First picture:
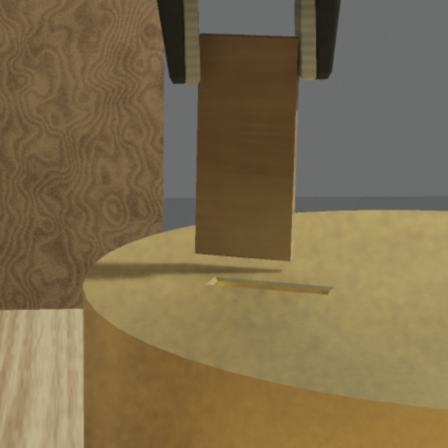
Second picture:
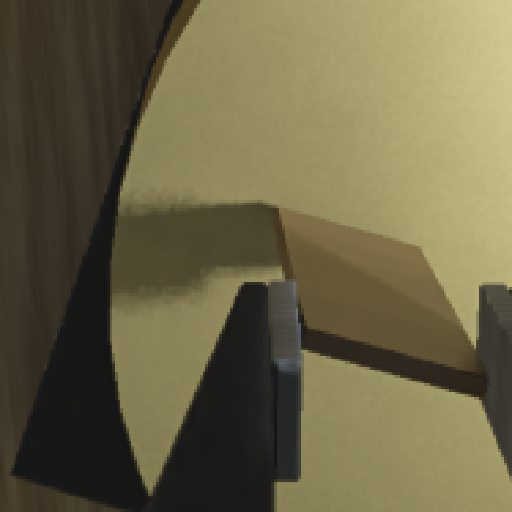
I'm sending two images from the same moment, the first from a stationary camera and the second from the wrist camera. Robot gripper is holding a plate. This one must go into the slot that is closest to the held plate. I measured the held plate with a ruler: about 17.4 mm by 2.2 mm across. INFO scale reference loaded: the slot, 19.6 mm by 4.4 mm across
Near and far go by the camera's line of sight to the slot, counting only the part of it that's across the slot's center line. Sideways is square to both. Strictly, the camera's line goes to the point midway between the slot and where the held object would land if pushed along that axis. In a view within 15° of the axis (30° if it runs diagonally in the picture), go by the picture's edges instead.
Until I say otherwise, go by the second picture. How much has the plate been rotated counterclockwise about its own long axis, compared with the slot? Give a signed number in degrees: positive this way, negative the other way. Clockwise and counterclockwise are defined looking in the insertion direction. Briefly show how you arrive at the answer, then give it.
Across its tip, its midline runs from (275, 214) to (416, 254)
Matched to the slot, that would run from (276, 211) to (415, 257)
So it's rolled about 2° counterclockwise
=> 2
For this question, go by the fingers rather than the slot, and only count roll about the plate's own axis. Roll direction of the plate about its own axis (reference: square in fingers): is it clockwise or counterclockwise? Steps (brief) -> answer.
Across its tip, its midline runs from (275, 214) to (416, 254)
Square in the fingers, that would run from (271, 234) to (420, 234)
So it's rolled about 16° clockwise
=> clockwise
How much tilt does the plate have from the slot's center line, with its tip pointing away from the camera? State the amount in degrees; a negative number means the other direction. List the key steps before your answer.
If it were straight, the plate would be seen about 16° from end-on
It's seen about 18° from end-on
Its tail end leans 18 - 16 = 2° away from the camera, so its tip points towards the camera
=> -2
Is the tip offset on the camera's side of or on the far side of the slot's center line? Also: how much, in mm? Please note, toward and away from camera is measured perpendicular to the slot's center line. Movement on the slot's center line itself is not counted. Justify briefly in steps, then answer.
The second picture: tip at (346, 234), slot at (371, 334)
The first picture: tip at (243, 256), slot at (269, 285)
Let g be the gap along the axis, d the offset away from the second picture's camera, and s the offset to the right in the second picture
s ≈ 1.5 mm
In the second picture it looks -11.8 mm out along the axis: 0.35 g + 0.94 d - 0.01 s = -11.8
In the first picture it looks 5.1 mm out along the axis: 0.97 g - 0.22 d + 0.11 s = 5.1
Solving: g = 2.1 mm, d = -13.3 mm
=> camera's side, 13.3 mm
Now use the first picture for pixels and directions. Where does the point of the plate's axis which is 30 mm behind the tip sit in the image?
(248, 88)
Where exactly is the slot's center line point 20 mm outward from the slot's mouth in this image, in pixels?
(272, 167)
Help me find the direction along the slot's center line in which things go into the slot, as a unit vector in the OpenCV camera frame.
[-0.01, 0.99, 0.16]
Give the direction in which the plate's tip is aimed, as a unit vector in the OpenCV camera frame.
[-0.02, 0.98, 0.20]
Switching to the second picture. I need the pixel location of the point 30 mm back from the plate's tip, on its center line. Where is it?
(381, 327)
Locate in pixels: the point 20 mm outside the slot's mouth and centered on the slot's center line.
(395, 397)
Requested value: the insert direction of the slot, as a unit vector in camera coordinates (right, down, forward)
[-0.03, -0.18, 0.98]
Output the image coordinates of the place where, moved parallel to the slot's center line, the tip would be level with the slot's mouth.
(344, 229)
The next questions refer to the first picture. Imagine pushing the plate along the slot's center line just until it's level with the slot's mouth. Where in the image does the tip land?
(243, 267)
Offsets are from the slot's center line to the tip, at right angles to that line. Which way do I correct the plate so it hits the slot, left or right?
right
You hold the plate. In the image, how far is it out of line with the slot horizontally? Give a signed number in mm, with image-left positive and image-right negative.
+4.7 mm
